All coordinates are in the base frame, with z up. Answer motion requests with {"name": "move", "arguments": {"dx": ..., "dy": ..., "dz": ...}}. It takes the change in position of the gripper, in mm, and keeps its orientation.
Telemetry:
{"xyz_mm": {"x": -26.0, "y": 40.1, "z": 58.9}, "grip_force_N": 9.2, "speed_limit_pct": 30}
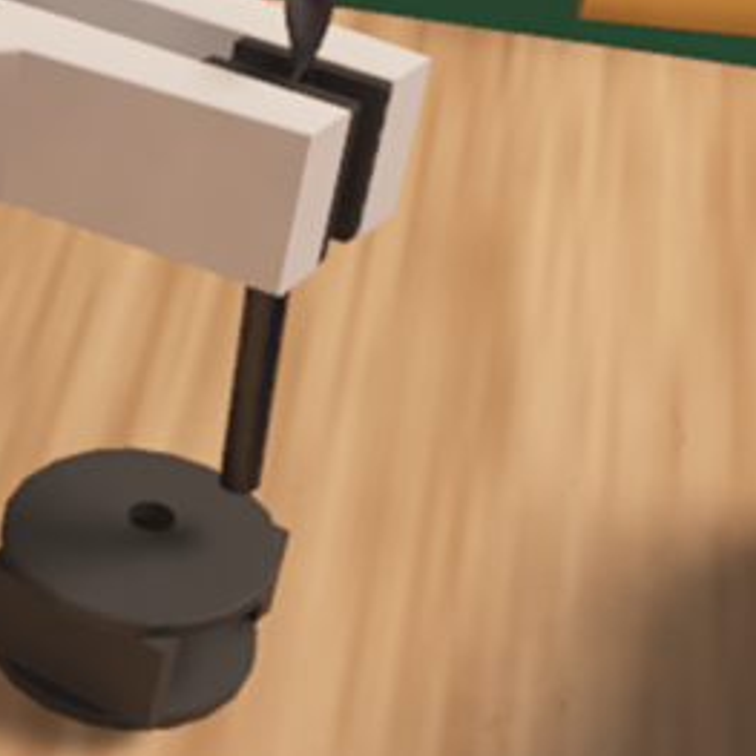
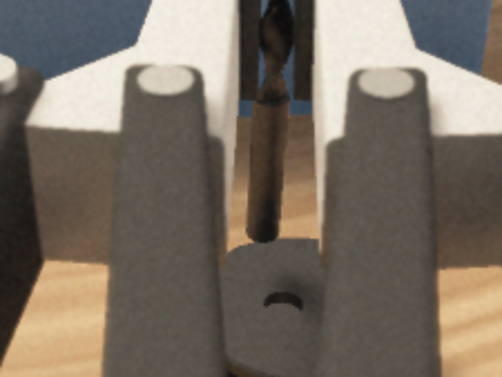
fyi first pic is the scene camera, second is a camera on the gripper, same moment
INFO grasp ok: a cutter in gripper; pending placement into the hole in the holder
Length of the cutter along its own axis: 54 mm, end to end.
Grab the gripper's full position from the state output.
{"x": -26.0, "y": 40.1, "z": 58.9}

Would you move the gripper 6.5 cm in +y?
{"name": "move", "arguments": {"dx": 0.0, "dy": 65.0, "dz": 0.0}}

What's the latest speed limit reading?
30%

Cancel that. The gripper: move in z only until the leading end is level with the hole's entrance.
{"name": "move", "arguments": {"dx": 0.0, "dy": 0.0, "dz": -6.1}}
